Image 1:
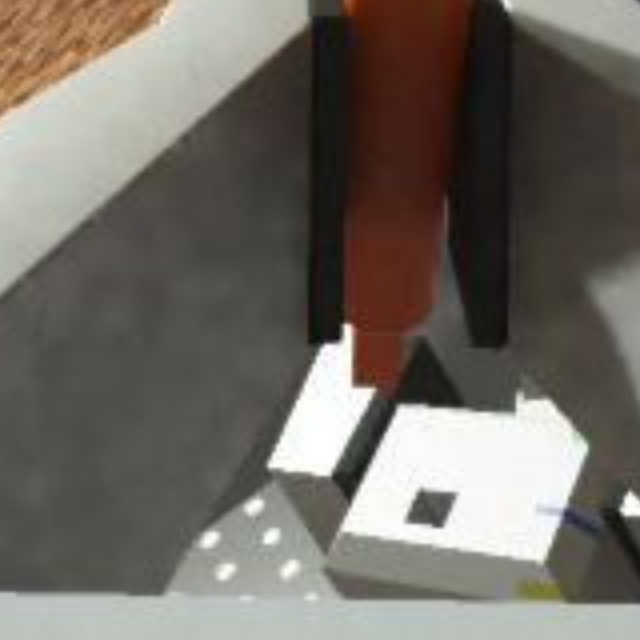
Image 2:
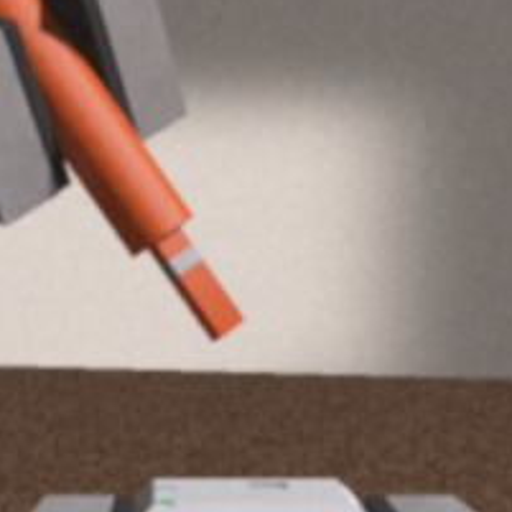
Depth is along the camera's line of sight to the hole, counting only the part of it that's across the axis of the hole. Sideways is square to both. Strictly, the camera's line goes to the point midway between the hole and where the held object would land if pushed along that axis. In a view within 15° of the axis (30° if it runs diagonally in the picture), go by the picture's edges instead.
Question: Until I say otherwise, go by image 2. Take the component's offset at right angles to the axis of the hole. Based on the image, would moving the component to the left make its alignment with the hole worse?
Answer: Yes
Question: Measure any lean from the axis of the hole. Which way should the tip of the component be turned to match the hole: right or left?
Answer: Left
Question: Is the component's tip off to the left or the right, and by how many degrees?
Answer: The right, 35°
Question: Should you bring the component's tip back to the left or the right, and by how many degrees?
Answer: The left, 35°
